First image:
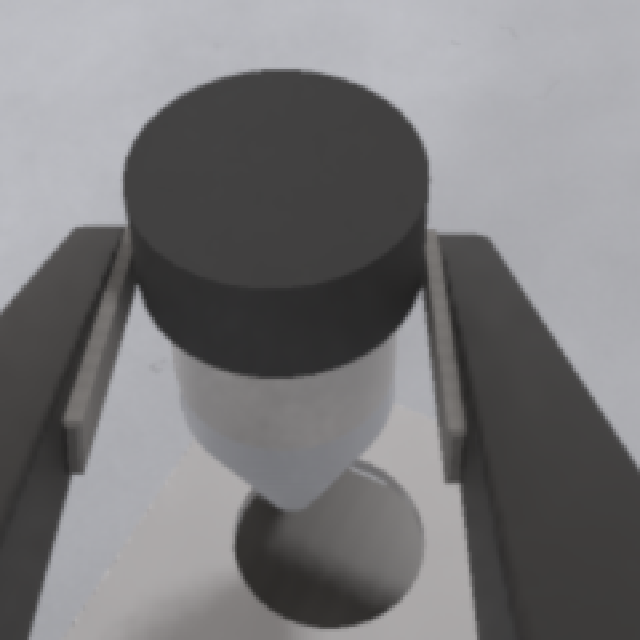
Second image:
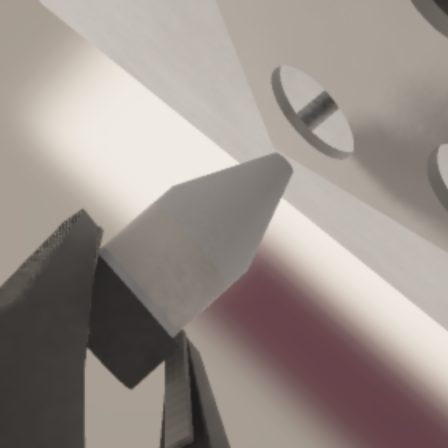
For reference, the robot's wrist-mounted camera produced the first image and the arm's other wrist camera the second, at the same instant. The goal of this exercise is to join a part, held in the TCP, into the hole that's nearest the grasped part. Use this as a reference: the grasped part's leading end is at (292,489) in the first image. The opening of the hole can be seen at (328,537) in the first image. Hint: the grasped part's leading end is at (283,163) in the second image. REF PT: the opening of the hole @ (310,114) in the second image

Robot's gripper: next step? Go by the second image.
Move the part 3.7 mm toward the top of the picture and 1.5 mm nearer to the camera. Then slide it straight in.
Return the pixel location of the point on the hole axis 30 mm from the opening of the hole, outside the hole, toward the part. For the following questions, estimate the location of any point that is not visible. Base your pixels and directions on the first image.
(336,370)
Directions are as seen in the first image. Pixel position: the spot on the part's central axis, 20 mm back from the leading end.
(286,373)
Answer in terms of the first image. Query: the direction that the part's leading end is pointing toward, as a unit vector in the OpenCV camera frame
[0.02, 0.71, 0.70]
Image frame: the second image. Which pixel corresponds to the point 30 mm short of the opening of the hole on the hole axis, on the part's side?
(183,219)
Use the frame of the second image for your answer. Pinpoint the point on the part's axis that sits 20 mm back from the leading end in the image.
(200,235)
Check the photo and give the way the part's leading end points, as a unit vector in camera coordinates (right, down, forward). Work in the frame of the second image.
[0.75, -0.66, 0.09]
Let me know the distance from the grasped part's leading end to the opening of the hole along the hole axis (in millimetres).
9.2
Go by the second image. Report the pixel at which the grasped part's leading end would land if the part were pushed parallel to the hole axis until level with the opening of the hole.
(321,131)
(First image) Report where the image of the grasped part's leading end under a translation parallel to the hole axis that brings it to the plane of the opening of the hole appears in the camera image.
(292,535)
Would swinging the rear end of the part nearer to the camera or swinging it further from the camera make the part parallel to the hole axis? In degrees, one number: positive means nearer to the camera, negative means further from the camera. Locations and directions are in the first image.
0
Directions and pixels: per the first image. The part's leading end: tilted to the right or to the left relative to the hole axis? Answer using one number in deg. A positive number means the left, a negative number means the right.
-2
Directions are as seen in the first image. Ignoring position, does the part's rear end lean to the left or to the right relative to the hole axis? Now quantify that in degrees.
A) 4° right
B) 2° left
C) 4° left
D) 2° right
B
